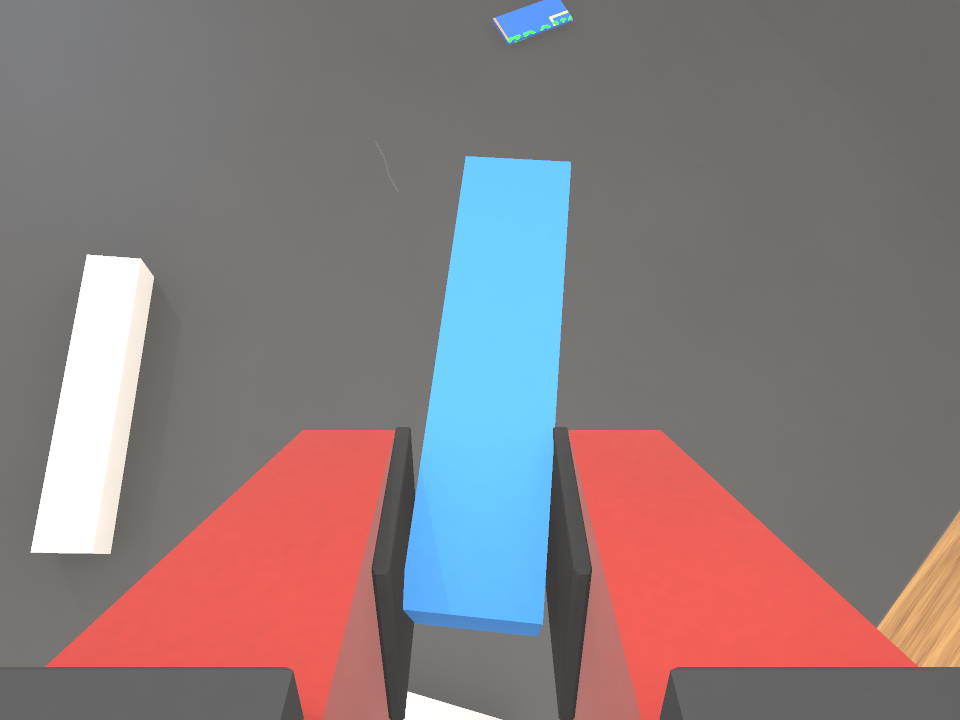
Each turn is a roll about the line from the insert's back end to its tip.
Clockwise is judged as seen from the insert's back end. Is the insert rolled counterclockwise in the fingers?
yes
